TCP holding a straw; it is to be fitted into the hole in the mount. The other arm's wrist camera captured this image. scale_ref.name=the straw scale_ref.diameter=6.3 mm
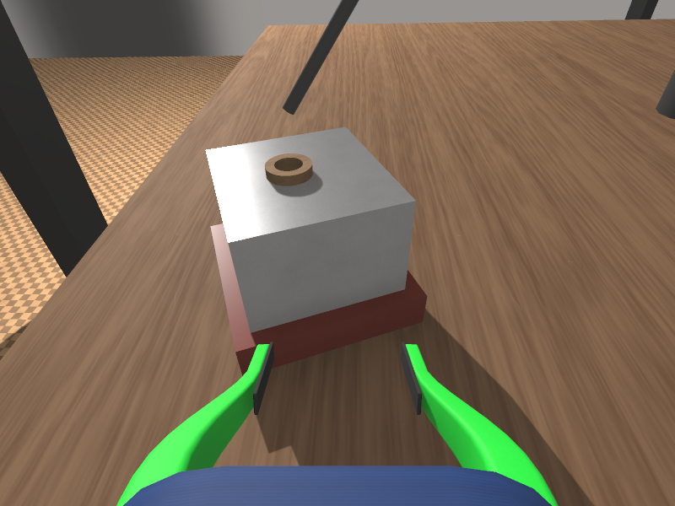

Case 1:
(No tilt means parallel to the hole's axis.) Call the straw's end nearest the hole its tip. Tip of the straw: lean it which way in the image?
Right
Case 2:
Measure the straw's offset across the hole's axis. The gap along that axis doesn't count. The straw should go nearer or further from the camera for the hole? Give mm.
Further, 3 mm.
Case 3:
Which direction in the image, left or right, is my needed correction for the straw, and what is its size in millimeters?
Left, 3 mm
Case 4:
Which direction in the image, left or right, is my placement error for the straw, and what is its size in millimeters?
Right, 3 mm
